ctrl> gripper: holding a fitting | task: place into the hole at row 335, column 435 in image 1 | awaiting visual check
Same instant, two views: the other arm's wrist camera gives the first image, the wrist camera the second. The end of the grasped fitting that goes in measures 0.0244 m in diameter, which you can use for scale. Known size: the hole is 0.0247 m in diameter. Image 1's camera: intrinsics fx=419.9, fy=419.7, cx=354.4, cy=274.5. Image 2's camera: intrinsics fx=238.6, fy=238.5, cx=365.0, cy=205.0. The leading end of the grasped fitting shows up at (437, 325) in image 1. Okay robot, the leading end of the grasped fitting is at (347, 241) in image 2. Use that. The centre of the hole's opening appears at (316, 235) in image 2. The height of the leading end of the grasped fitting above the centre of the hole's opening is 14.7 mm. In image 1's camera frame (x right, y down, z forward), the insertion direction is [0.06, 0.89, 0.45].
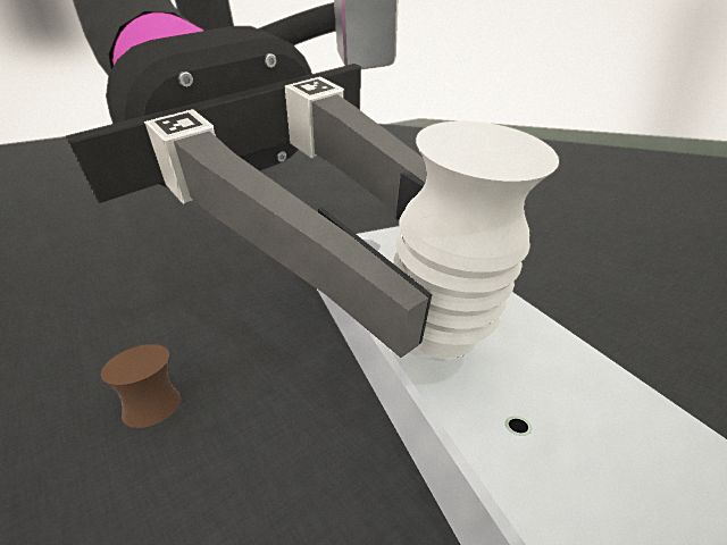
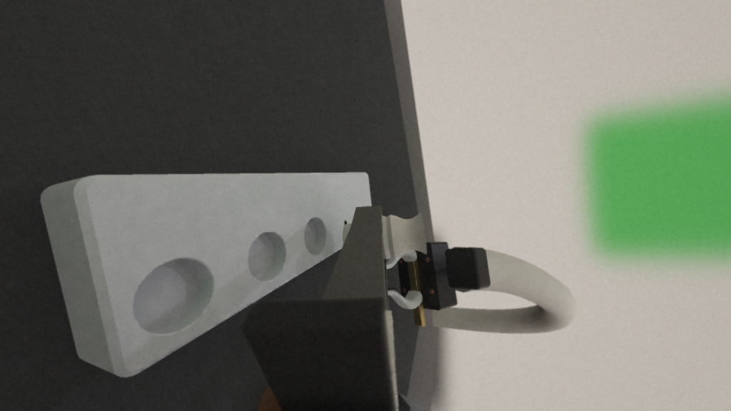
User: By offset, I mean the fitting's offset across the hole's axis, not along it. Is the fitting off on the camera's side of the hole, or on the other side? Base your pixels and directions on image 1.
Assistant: the camera's side

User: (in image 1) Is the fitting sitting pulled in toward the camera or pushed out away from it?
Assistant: Pulled in toward the camera, 16.0 mm.

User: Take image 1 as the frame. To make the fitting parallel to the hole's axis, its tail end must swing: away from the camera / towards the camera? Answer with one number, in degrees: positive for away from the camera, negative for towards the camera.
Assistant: 13

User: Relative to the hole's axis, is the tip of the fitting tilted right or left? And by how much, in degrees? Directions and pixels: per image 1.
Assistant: left, 9 degrees

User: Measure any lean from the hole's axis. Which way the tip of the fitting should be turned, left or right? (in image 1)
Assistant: It should be turned to the right.
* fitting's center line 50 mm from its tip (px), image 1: (482, 158)
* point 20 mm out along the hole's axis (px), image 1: (437, 282)
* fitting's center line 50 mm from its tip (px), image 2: (419, 233)
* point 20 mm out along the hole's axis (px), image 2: (342, 235)
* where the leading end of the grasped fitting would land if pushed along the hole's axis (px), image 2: (329, 241)
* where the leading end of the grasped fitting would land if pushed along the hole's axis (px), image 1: (436, 366)

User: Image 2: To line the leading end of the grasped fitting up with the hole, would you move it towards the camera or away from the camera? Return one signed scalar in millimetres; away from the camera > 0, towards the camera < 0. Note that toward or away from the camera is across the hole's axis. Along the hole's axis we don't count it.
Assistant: -15.5

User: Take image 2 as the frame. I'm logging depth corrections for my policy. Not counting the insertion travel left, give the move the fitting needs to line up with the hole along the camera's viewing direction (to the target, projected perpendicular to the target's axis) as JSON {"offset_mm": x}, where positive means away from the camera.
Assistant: {"offset_mm": -15.5}

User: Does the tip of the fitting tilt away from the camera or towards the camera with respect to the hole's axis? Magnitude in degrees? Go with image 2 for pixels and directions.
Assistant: towards, 14 degrees

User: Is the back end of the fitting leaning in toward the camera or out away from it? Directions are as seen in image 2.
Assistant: away
